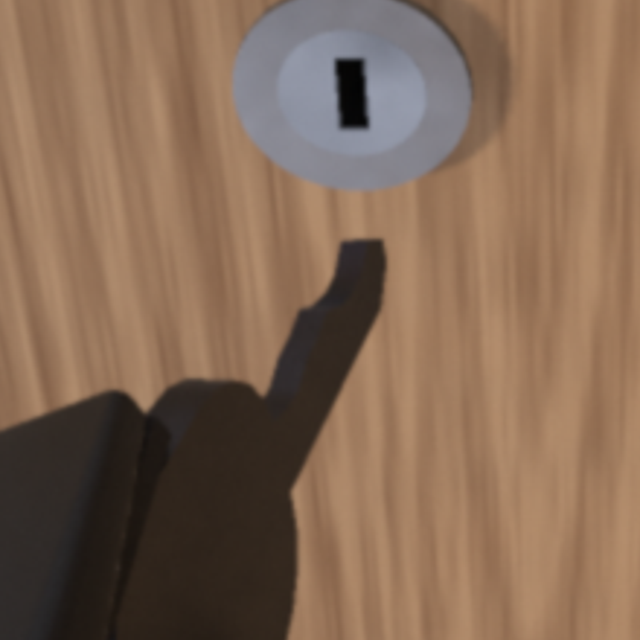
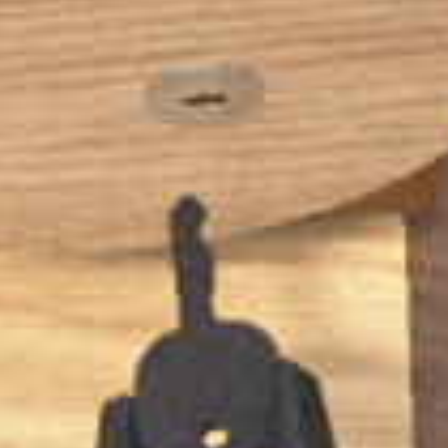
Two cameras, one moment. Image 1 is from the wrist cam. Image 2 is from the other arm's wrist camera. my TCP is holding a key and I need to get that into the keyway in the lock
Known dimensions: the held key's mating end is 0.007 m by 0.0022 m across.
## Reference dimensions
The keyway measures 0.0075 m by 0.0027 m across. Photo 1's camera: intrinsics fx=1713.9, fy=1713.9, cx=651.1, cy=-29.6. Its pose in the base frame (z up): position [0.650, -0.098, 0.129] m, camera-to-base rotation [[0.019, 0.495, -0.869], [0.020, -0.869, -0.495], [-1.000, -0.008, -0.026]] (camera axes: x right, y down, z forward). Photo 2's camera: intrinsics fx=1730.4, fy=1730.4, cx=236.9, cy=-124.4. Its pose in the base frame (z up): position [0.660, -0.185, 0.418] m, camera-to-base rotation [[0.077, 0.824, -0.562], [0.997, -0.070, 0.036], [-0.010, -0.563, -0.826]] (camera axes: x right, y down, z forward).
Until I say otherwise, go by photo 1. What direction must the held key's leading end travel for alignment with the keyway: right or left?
left

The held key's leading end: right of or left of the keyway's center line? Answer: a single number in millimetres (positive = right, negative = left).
4.4

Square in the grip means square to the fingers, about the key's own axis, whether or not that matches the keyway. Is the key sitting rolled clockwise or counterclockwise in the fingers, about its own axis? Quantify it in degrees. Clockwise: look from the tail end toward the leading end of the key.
18° clockwise

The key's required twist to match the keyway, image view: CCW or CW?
CW

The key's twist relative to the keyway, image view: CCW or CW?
CCW

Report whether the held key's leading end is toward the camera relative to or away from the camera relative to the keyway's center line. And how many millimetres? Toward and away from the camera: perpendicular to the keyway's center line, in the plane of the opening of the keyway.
3.3 mm away

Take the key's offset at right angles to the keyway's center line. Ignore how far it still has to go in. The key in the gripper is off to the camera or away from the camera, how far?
Away from the camera, 3.3 mm.

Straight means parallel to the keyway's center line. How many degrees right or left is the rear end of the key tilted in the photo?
11° left.

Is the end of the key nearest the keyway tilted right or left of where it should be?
right

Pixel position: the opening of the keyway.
(352, 93)

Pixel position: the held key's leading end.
(372, 249)

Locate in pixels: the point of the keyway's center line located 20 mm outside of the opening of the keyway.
(317, 233)

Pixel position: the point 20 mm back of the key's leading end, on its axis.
(284, 417)

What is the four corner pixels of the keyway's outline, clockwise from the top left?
(333, 57), (364, 57), (369, 129), (339, 129)

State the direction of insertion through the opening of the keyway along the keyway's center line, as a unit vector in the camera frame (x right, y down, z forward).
[-0.02, -0.48, 0.88]

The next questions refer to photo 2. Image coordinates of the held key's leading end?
(187, 199)

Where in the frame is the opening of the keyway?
(204, 99)

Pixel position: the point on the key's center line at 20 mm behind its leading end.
(200, 304)

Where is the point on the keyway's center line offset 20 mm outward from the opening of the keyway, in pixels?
(214, 208)

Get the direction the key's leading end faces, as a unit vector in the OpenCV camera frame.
[-0.12, -0.70, 0.70]

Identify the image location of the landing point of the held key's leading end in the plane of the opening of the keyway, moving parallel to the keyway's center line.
(180, 111)

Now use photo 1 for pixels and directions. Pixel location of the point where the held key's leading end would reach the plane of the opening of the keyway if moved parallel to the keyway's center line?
(395, 134)
